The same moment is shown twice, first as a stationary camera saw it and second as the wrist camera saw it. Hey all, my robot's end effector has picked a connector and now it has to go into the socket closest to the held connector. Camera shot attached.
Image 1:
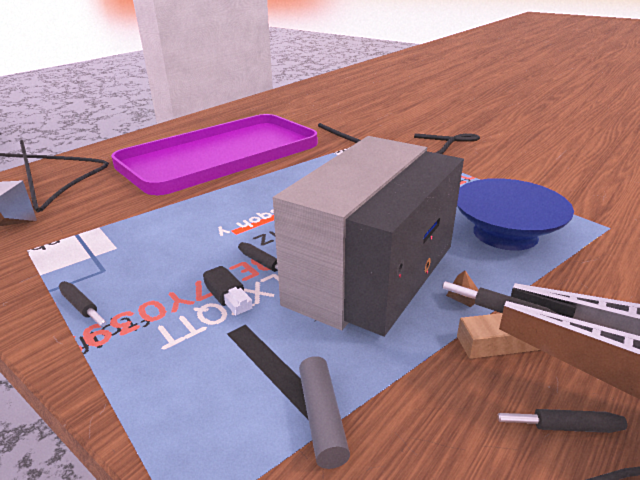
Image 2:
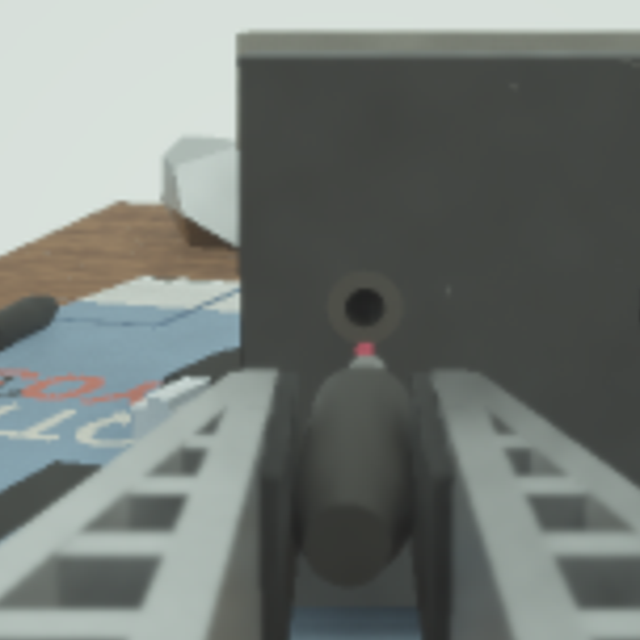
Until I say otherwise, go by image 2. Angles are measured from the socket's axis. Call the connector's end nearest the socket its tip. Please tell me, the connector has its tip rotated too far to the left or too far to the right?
Too far to the right.
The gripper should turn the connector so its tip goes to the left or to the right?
So the tip goes to the left.
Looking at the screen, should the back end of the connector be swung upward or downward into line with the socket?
downward
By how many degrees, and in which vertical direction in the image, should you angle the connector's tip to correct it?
2° up
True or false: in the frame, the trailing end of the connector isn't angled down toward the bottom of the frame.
True
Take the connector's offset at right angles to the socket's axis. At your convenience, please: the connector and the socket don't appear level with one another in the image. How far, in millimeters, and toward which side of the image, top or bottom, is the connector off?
Toward the bottom, 2.0 mm
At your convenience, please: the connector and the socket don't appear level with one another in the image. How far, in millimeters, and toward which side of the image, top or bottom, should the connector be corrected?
Toward the top, 2.0 mm
